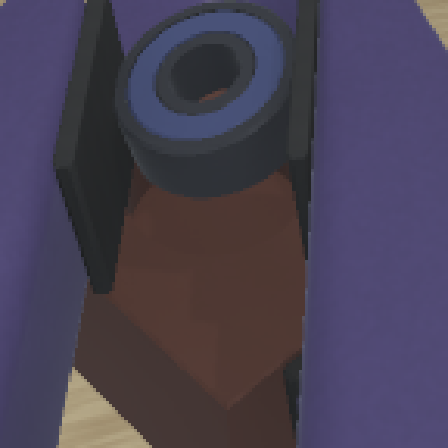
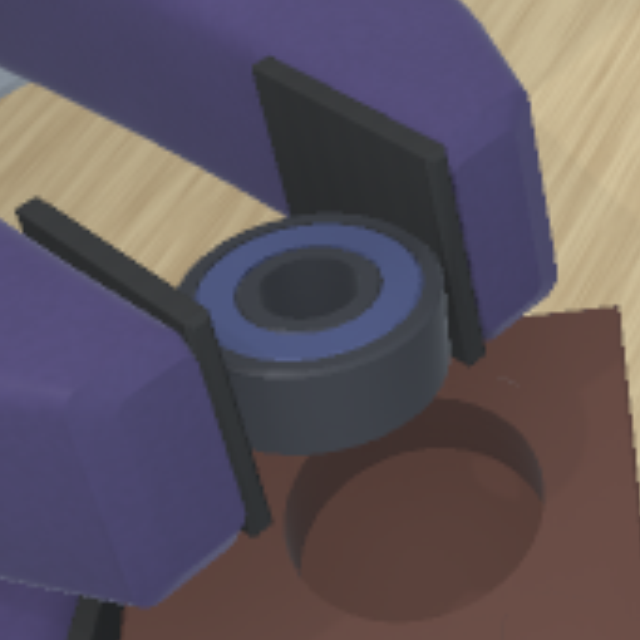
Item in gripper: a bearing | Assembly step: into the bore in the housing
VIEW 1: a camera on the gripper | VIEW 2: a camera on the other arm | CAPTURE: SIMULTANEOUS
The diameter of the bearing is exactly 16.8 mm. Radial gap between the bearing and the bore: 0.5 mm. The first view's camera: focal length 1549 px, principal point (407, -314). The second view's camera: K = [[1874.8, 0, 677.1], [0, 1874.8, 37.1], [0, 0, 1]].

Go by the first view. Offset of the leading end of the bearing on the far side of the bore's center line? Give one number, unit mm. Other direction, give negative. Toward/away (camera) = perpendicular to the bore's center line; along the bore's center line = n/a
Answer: -5.0
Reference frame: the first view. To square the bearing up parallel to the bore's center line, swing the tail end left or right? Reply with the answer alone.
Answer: Right
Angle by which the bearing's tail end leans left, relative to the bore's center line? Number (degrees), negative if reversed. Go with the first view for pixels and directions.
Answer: 12
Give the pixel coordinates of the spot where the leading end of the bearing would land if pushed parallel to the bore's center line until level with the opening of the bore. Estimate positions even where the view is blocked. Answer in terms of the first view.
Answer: (227, 220)
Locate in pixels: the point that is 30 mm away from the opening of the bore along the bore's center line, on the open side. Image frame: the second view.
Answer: (343, 209)
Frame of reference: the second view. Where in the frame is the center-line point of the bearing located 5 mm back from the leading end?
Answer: (310, 303)
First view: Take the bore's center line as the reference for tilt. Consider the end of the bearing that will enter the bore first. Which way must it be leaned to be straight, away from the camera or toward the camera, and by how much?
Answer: Toward the camera, 6°
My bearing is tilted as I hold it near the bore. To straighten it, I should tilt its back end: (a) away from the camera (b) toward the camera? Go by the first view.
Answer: a
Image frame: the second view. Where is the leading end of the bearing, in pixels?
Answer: (318, 365)
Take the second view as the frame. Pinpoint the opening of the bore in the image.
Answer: (414, 504)
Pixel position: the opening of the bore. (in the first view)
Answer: (216, 181)
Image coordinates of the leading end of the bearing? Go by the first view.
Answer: (222, 117)
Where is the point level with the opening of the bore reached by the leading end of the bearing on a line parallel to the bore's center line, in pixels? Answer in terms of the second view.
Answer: (350, 480)
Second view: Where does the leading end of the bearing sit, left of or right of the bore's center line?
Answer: Left
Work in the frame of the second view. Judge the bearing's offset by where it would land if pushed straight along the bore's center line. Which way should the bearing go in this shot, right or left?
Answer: It should go right.
